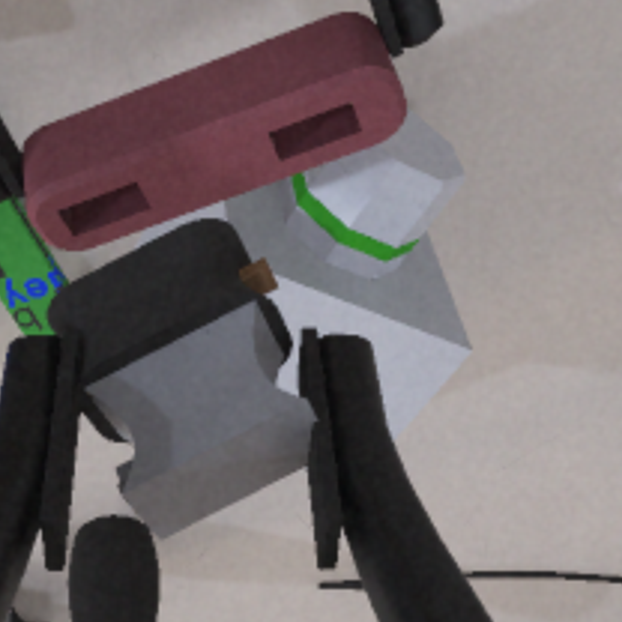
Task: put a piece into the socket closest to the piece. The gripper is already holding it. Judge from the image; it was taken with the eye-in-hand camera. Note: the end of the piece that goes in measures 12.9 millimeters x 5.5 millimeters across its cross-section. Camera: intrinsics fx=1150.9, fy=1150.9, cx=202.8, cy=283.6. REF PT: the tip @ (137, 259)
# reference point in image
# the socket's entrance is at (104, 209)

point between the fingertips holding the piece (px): (190, 352)
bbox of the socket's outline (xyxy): [56, 181, 151, 236]
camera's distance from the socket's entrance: 19.9 cm
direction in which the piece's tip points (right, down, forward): [-0.33, -0.68, 0.65]
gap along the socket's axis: 21.9 mm
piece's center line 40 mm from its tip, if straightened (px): (175, 486)
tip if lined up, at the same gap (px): (119, 307)
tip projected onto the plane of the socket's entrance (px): (120, 160)
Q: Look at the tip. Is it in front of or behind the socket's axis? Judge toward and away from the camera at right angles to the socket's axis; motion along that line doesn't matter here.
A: in front
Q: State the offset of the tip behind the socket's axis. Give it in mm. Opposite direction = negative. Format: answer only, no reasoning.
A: -10.9
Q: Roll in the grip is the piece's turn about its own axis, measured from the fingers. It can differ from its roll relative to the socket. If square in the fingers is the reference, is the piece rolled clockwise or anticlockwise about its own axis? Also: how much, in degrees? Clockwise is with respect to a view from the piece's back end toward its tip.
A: anticlockwise, 20°
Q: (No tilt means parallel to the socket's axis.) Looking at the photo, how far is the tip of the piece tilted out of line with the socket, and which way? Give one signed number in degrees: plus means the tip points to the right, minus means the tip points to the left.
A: -10°
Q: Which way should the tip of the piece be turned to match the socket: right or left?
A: Right
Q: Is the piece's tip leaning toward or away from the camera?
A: It's leaning away from the camera.
